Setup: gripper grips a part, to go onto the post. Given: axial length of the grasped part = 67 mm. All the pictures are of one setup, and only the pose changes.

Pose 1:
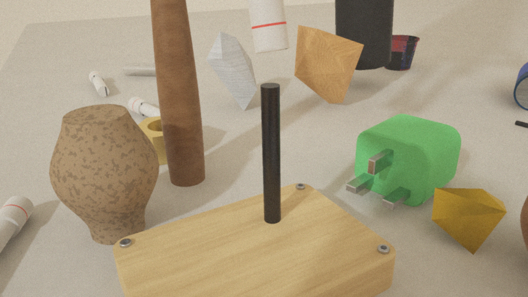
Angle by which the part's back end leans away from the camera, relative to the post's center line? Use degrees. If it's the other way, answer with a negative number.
10

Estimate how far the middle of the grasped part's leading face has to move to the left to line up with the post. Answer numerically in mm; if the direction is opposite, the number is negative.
1

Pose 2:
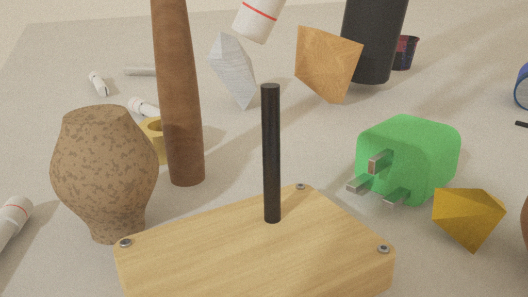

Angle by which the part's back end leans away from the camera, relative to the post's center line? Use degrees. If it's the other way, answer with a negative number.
2

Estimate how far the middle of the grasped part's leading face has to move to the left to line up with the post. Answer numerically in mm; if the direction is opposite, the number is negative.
-8

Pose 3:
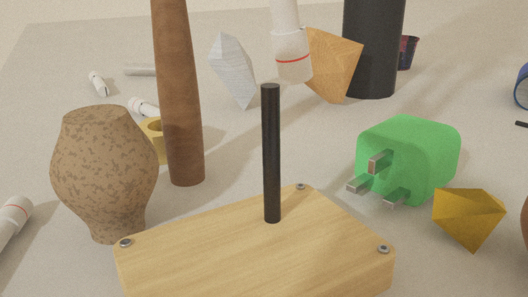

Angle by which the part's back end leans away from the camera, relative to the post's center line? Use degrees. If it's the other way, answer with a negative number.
-6

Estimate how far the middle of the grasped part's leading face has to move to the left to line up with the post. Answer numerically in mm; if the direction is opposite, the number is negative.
10

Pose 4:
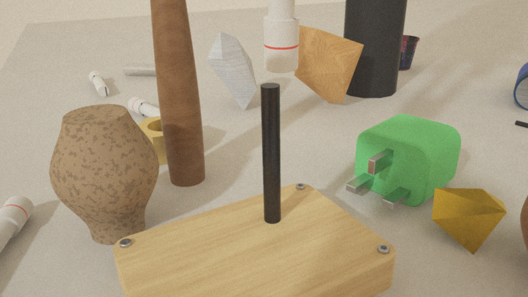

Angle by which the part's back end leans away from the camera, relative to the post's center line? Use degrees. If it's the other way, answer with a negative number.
-4

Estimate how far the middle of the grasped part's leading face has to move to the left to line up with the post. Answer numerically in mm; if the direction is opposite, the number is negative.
4

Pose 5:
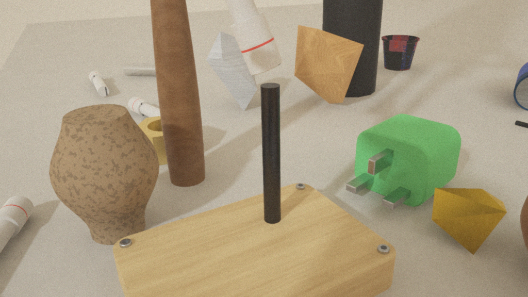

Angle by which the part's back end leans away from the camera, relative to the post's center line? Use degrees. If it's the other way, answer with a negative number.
4

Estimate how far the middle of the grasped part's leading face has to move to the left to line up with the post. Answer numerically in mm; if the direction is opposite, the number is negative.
-1

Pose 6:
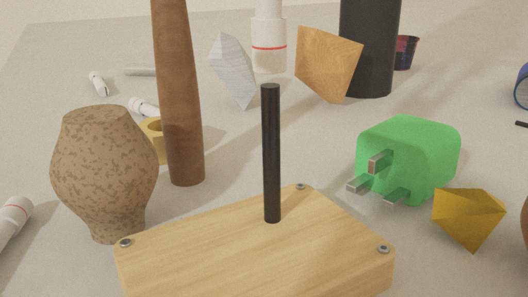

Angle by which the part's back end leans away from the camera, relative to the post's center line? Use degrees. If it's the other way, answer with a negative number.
0

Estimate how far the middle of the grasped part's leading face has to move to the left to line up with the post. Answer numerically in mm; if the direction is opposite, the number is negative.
0

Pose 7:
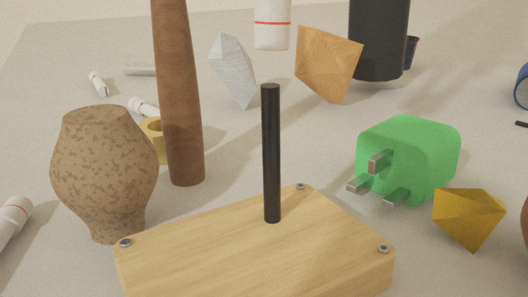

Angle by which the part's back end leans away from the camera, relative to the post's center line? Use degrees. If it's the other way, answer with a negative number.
4

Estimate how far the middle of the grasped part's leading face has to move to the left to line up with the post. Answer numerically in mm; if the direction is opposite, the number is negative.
1
